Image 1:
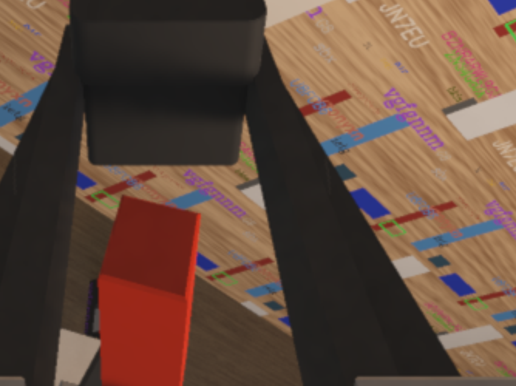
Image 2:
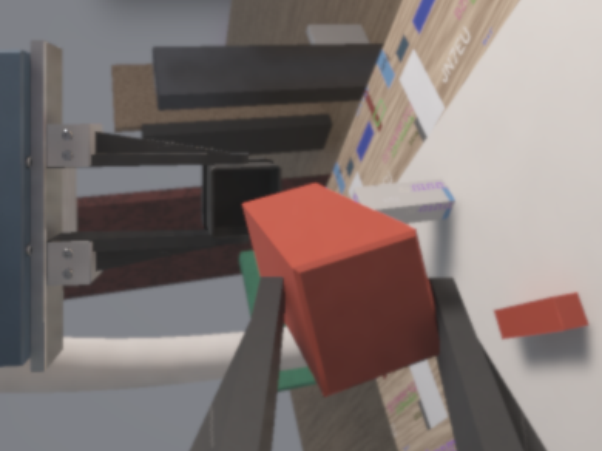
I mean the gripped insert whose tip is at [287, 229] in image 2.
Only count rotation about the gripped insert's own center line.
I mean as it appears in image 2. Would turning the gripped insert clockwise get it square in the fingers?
yes

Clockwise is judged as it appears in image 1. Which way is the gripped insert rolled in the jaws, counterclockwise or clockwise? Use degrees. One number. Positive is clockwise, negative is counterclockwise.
14

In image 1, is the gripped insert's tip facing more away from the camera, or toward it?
toward

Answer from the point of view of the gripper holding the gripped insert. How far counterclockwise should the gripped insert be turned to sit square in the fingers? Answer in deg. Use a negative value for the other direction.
-14

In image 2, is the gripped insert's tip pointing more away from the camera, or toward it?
away

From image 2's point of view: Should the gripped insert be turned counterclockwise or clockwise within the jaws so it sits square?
clockwise
